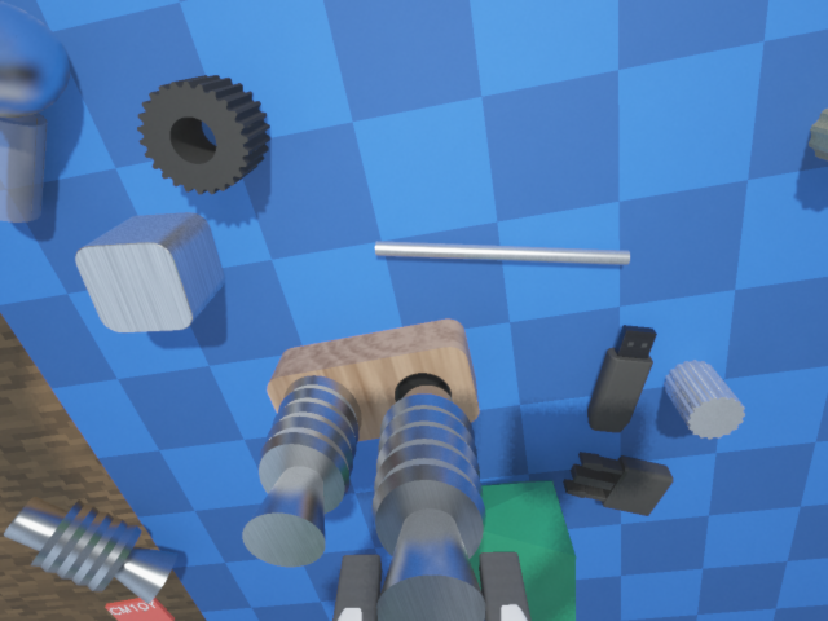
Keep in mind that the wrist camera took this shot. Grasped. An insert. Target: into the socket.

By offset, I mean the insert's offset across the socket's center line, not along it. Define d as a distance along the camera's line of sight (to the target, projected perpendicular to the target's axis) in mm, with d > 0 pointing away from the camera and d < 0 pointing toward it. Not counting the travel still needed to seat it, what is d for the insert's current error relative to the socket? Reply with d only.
-6

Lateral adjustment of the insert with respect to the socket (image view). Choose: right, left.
Left

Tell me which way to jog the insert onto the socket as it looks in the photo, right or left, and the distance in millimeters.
Left, 2 millimeters

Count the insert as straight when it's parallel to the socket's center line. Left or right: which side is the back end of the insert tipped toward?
Right

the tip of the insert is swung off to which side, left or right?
left

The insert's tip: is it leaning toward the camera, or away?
away

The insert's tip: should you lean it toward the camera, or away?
toward

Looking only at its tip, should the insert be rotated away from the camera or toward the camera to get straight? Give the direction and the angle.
Toward the camera, 3°
